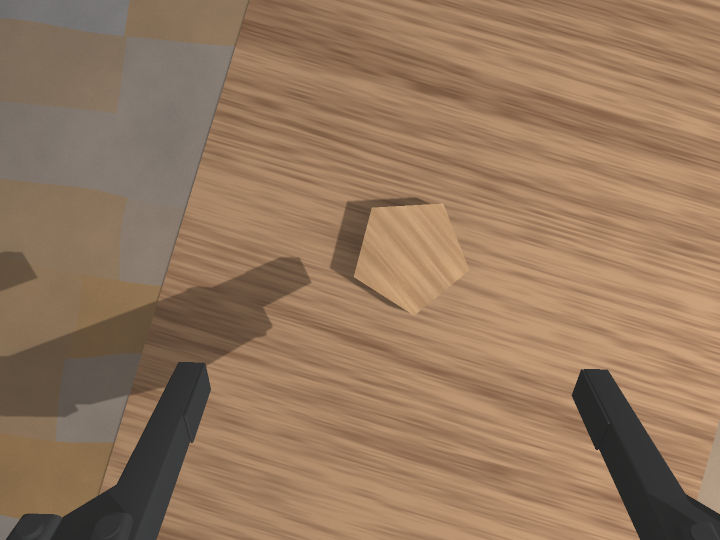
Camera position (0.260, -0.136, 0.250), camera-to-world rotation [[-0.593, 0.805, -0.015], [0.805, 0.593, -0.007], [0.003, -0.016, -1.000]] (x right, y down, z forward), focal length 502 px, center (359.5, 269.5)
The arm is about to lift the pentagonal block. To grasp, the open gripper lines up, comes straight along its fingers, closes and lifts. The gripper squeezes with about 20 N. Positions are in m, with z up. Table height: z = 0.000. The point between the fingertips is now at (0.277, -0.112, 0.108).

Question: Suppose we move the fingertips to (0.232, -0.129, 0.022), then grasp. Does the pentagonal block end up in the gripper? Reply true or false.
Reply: false

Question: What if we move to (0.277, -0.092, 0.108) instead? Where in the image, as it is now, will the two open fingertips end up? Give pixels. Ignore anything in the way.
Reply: (264, 417) and (632, 424)

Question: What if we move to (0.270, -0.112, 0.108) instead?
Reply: (223, 356) and (590, 362)

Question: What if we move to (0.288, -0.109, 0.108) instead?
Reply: (192, 412) and (560, 418)

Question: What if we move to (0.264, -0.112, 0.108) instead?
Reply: (236, 338) and (603, 344)

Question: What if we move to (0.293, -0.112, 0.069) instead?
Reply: (214, 391) and (502, 396)

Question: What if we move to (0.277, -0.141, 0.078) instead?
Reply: (167, 307) and (469, 312)

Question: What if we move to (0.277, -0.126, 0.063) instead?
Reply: (215, 330) and (493, 335)

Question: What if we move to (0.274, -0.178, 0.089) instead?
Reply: (65, 233) and (387, 238)
